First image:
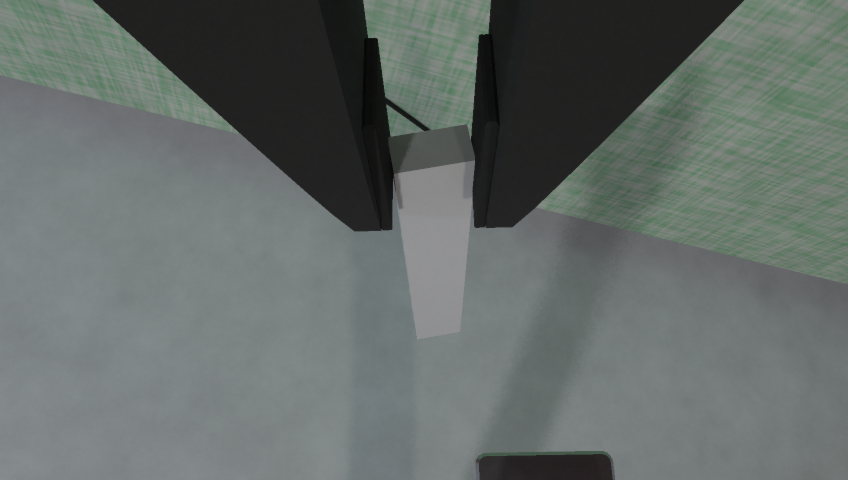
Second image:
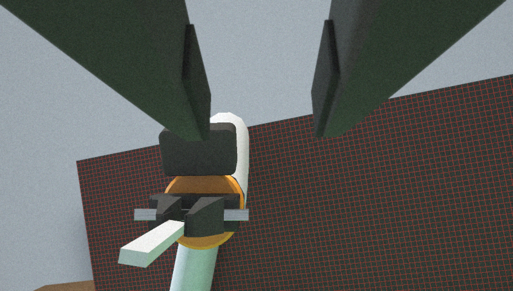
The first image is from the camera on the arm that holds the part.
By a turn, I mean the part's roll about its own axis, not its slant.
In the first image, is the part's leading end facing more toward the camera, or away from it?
away

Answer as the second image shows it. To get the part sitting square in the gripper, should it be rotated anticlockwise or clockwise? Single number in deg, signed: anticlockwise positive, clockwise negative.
8.9

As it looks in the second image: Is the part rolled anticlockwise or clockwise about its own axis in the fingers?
clockwise

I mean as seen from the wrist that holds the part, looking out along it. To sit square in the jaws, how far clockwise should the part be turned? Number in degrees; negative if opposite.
8.9

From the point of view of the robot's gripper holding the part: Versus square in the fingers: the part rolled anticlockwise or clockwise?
anticlockwise
